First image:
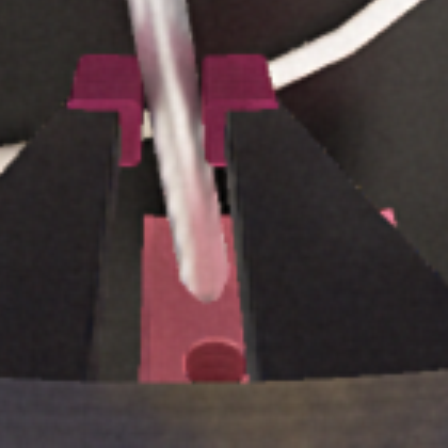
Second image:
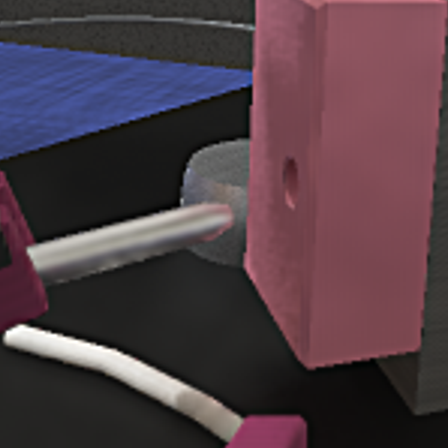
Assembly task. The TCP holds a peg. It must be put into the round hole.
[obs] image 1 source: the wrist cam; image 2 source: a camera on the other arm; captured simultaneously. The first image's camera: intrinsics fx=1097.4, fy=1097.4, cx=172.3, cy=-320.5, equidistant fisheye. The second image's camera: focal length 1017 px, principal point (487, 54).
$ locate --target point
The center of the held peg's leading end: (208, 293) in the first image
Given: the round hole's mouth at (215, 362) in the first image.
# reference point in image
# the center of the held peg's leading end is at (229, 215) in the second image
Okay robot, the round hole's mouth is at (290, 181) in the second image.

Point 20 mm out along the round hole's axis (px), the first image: (219, 274)
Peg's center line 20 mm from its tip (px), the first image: (188, 181)
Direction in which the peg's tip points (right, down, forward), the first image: [0.14, 0.97, 0.22]
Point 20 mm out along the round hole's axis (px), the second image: (167, 191)
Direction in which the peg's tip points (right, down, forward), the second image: [0.82, -0.17, 0.54]
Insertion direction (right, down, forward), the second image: [0.89, -0.02, 0.46]
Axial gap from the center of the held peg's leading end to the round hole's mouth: 10.3 mm
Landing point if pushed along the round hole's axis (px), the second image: (291, 209)
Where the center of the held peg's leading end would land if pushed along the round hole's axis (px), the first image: (206, 336)
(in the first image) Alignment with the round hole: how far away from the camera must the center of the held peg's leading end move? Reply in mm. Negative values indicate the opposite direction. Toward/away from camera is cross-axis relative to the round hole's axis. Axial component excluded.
-4.5
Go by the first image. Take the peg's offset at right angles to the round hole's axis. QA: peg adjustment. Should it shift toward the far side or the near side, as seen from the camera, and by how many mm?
Near side, 4.5 mm
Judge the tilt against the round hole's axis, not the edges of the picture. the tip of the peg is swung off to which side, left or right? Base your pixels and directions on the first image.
right
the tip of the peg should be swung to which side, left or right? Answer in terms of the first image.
left
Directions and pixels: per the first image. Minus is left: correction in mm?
1.3 mm
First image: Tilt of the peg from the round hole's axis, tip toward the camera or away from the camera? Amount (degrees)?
Toward, 7°
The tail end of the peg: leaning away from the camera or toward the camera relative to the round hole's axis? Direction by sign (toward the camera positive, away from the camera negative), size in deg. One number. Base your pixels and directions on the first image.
-7
